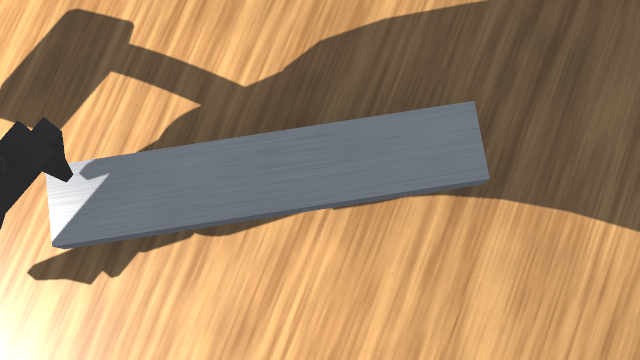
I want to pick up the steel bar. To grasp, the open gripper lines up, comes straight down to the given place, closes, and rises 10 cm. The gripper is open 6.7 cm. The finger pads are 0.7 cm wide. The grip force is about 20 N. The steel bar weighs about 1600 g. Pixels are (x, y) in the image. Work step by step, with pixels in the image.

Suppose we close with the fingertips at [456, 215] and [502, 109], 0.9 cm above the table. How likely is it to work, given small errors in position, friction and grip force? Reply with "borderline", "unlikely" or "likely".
Way in: clear.
The fingers overlap it by 1.0 cm from their tips.
They meet a corner or a slope.
That's too steep for friction to hold.
Answer: unlikely
